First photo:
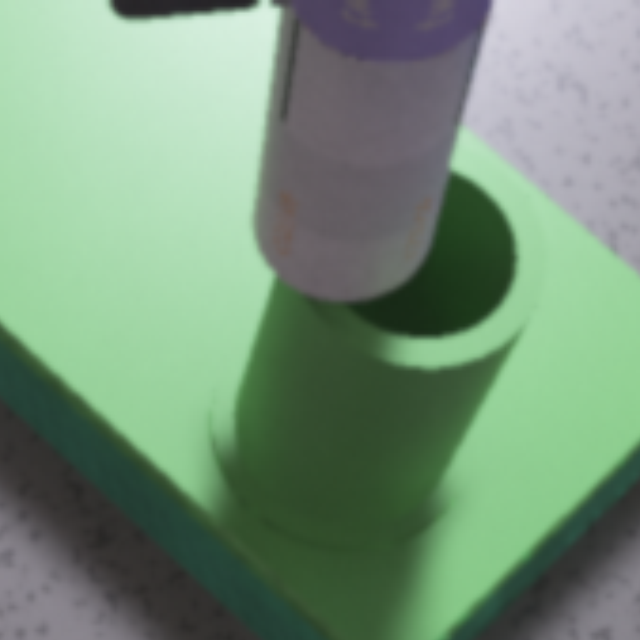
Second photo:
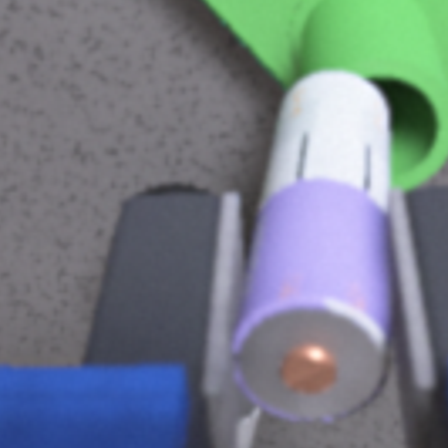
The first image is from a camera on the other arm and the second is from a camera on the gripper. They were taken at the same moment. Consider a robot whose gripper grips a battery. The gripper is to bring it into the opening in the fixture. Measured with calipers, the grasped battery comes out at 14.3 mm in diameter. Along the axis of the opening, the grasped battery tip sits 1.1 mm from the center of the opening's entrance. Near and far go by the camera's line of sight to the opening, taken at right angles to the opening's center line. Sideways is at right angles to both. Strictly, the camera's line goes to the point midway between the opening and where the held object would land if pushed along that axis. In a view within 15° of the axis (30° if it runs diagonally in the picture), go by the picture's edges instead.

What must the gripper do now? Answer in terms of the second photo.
Tilt the battery's back end 4 degrees right and 3 degrees farther from the camera, pivoting on its tip. Shift the battery 5.9 mm right and 2.8 mm farther from the camera. Then guide it straight in.
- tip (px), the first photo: [341, 225]
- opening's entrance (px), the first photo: [419, 249]
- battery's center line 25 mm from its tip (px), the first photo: [384, 9]
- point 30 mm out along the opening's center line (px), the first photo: [524, 2]
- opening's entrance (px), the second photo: [379, 129]
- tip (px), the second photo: [333, 120]
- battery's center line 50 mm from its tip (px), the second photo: [309, 365]
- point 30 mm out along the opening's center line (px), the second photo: [400, 262]
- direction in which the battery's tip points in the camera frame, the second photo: [0.06, -0.47, 0.88]
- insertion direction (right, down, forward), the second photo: [-0.02, -0.52, 0.86]
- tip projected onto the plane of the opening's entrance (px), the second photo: [333, 116]
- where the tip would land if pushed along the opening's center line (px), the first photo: [338, 233]
